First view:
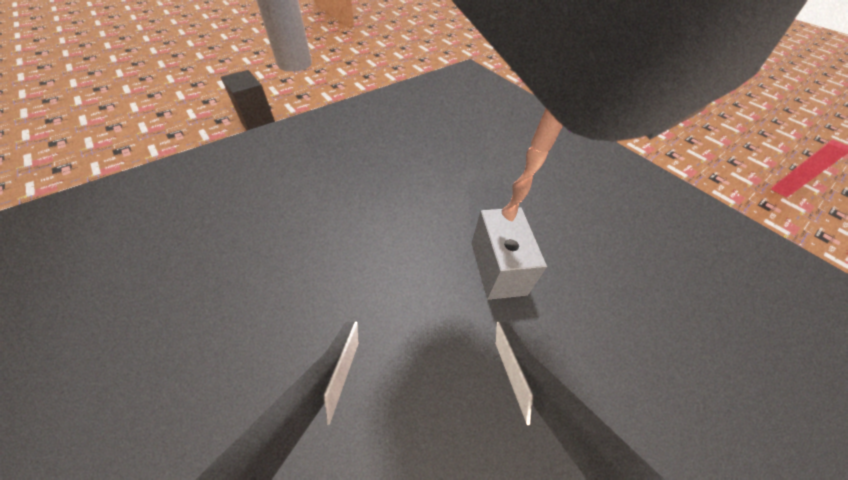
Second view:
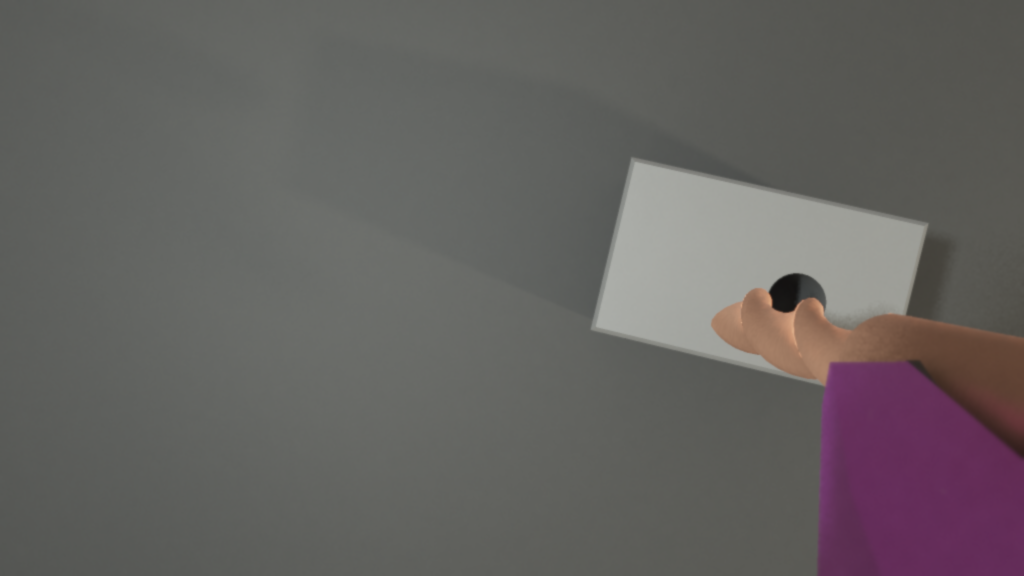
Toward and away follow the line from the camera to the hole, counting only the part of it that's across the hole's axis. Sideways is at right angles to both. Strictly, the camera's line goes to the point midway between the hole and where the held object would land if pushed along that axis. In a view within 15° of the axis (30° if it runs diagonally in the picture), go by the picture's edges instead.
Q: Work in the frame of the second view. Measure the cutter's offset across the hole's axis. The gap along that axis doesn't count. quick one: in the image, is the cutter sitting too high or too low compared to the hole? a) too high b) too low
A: b
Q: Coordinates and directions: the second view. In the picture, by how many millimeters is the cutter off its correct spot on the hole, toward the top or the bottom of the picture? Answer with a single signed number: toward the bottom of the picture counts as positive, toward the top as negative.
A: +2.0 mm
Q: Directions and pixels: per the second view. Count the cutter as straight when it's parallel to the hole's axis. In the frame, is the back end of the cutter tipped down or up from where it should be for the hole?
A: down
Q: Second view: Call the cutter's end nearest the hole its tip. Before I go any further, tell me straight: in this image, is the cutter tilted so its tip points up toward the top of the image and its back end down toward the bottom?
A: Yes
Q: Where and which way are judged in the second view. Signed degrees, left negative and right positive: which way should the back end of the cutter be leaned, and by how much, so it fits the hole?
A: -5.6°
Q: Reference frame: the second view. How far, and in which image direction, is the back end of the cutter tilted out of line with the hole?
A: 5.6° to the right
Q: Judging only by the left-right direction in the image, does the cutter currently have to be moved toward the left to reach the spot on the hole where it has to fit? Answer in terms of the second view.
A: No
